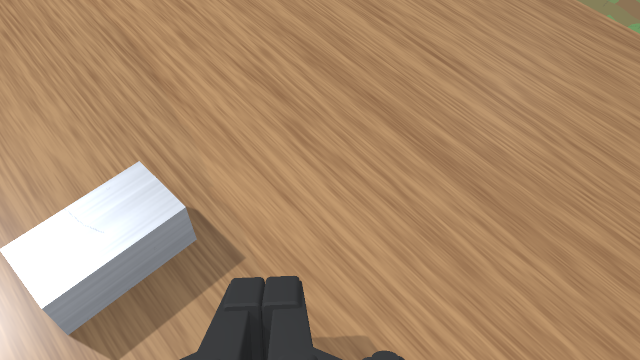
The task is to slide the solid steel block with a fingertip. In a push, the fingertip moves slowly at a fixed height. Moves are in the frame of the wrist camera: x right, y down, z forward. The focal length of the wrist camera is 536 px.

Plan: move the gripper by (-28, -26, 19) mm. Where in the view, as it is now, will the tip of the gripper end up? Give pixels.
(173, 207)

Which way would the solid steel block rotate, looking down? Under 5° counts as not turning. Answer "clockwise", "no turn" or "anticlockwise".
anticlockwise
